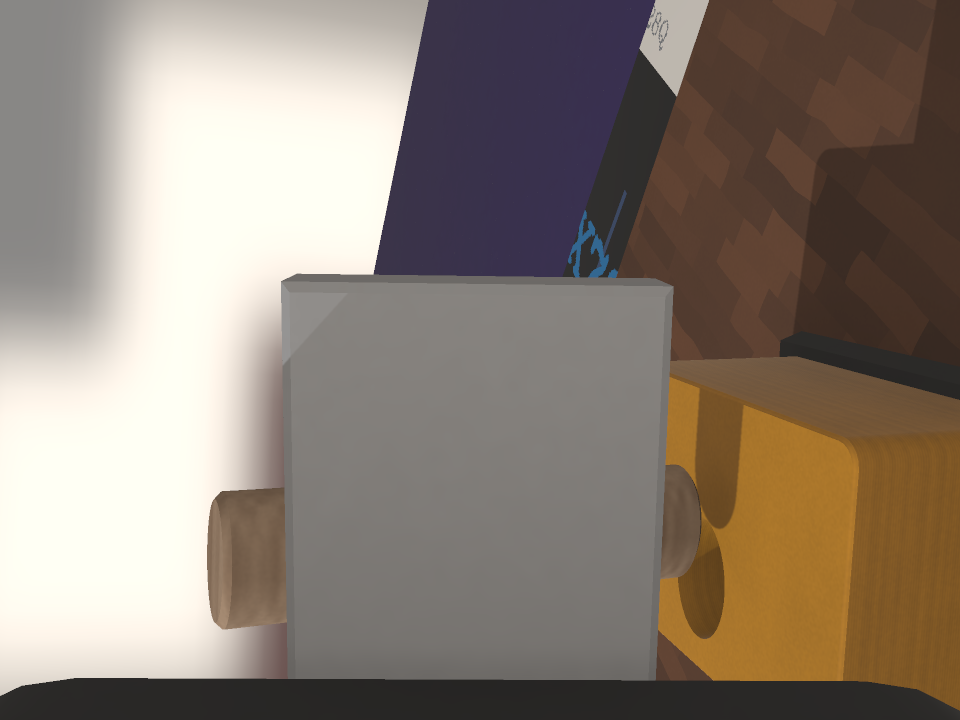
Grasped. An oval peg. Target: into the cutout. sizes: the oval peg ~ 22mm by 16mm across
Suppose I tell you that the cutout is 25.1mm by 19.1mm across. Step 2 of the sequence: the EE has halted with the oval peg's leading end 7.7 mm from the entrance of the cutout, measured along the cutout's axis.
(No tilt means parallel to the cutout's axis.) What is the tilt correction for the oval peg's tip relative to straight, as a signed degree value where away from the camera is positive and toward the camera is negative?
-8°
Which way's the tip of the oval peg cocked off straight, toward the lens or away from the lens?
Away
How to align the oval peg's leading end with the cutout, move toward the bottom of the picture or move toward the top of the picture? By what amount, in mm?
11 mm down
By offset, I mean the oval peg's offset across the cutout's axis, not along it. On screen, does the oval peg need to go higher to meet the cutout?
No
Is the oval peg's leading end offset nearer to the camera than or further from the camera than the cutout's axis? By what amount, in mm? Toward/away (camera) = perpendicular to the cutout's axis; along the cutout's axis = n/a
9 mm nearer
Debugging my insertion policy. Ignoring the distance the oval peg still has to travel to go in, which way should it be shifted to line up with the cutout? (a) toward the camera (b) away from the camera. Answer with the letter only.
b
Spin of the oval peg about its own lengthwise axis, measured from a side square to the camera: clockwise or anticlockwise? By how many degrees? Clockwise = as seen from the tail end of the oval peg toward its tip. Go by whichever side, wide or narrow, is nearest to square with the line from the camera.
20° clockwise
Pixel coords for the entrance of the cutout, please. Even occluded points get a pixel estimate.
(700, 577)
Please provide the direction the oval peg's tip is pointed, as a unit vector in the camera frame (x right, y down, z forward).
[0.91, -0.01, 0.42]
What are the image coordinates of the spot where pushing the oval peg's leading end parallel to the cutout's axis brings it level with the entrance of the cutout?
(714, 517)
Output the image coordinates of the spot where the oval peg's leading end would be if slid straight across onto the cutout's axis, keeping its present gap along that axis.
(665, 580)
